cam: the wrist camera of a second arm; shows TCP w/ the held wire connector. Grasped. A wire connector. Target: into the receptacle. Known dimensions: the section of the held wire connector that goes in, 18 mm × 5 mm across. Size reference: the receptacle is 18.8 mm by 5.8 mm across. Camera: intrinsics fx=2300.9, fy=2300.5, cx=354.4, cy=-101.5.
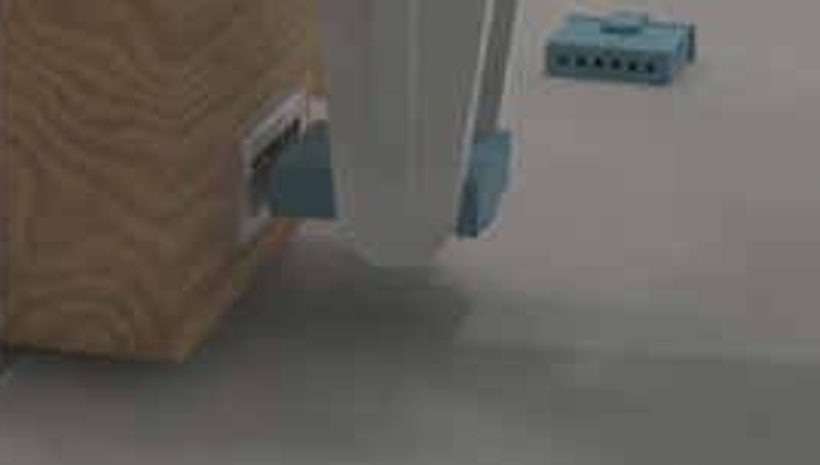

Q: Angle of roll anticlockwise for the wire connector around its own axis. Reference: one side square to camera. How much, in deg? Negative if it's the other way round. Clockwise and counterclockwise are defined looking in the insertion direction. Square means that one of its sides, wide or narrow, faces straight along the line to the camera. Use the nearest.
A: +15
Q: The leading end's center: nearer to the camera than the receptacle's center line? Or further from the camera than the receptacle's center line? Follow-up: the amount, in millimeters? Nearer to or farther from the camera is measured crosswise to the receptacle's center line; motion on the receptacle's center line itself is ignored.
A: 0.2 mm further
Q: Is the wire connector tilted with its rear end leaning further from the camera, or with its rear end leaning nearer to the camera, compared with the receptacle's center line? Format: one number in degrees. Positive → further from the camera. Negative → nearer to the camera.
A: 0
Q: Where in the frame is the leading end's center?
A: [291, 165]
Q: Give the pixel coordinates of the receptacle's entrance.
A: [276, 164]
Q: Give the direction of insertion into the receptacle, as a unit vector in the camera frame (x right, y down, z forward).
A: [-0.98, -0.06, 0.21]
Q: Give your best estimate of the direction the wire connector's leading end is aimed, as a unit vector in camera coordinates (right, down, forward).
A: [-0.98, -0.06, 0.21]
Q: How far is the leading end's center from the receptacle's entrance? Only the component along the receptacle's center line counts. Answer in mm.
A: 1.5 mm
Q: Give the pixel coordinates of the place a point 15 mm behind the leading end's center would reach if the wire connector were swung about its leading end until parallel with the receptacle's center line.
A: [442, 178]
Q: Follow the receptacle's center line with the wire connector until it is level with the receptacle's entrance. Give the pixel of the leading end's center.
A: [276, 164]
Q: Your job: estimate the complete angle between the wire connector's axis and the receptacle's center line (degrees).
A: 0
